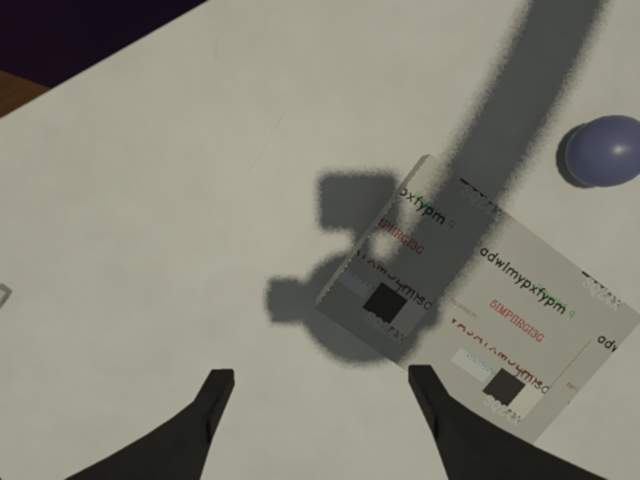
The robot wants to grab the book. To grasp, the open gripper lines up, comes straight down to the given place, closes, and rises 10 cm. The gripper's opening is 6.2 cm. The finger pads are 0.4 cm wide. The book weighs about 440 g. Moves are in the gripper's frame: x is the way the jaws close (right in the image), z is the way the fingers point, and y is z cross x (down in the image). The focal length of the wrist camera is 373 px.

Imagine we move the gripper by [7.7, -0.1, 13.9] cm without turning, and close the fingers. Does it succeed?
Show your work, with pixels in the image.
Open fingertips: [382, 276] and [467, 274]
Their height above the table: 1.1 cm
Way in: a finger hits the book at [373, 276].
Answer: No

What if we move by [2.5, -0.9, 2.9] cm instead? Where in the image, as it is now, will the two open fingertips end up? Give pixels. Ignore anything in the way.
[306, 322] and [450, 319]

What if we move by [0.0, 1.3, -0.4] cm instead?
[234, 418] and [409, 414]
